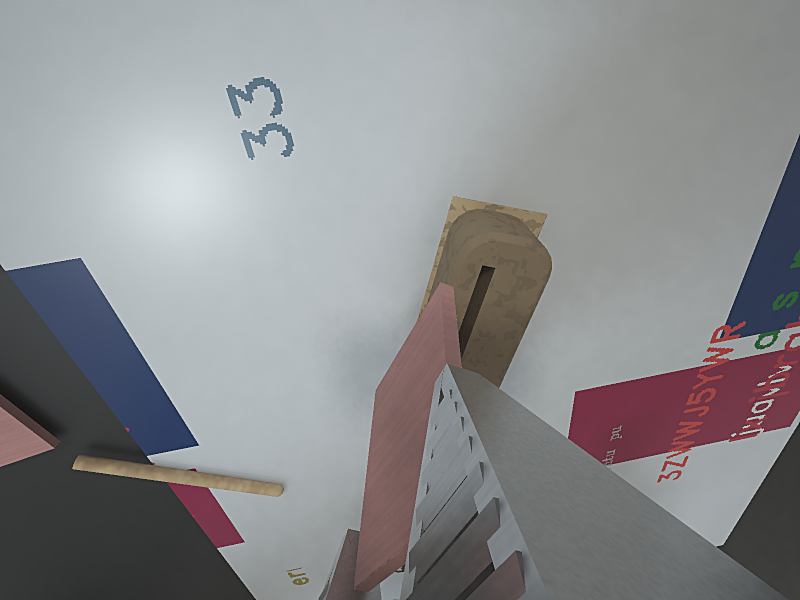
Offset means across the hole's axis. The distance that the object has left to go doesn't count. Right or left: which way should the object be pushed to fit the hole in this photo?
It should be pushed to the right.
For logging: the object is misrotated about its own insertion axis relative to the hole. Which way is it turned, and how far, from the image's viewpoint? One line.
clockwise 10 degrees
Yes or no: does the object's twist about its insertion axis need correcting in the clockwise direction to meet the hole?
No
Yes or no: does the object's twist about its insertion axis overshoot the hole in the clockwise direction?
Yes
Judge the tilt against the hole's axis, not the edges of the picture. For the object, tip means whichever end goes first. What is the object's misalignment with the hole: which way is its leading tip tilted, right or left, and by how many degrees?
Right, 4 degrees
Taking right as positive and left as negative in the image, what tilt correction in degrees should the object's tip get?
-4°
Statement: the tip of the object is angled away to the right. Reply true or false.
true
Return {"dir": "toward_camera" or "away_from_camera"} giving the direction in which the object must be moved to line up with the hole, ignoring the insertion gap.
{"dir": "away_from_camera"}
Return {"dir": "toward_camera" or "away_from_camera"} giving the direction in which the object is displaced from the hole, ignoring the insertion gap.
{"dir": "toward_camera"}
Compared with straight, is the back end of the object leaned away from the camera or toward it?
Away from the camera
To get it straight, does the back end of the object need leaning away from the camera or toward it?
Toward the camera
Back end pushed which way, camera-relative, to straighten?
Toward the camera.
